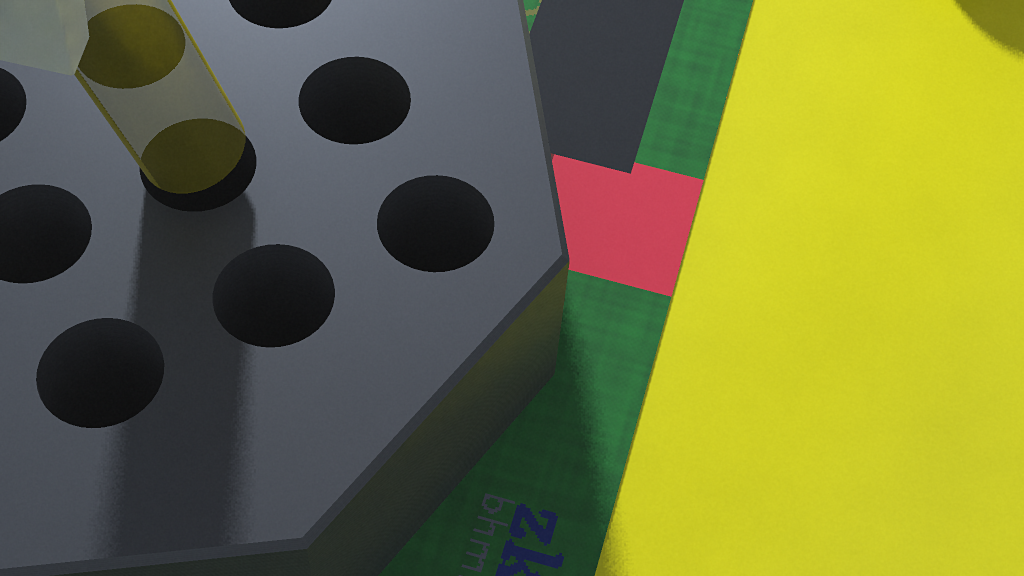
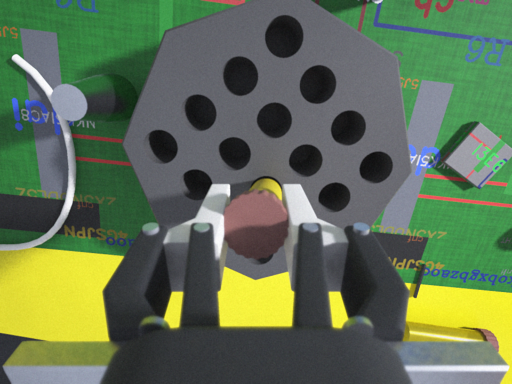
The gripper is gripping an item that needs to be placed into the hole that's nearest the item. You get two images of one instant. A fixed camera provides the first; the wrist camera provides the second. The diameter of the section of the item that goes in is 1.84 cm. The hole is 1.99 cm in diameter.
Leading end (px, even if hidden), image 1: [195, 150]
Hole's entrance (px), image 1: [198, 164]
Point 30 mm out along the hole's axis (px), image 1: [174, 48]
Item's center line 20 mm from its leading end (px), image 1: [150, 80]
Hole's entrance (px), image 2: [265, 191]
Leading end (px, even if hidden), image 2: [266, 193]
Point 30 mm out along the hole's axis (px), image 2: [268, 211]
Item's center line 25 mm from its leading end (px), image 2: [263, 200]
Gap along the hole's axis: 4 mm
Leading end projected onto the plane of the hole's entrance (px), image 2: [265, 191]
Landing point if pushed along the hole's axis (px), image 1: [198, 164]
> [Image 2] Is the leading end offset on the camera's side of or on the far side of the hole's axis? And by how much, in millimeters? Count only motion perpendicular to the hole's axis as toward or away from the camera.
0 mm
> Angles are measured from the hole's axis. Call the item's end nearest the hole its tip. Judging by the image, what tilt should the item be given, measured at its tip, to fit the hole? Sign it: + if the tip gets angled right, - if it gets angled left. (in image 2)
-4°
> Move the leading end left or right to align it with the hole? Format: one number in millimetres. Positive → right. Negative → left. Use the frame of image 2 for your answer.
0
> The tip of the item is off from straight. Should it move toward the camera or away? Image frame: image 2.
toward
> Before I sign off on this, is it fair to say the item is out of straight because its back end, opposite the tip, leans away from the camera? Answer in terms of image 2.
No
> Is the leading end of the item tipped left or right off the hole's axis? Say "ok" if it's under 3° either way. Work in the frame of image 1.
Right
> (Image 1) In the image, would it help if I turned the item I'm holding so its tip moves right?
No
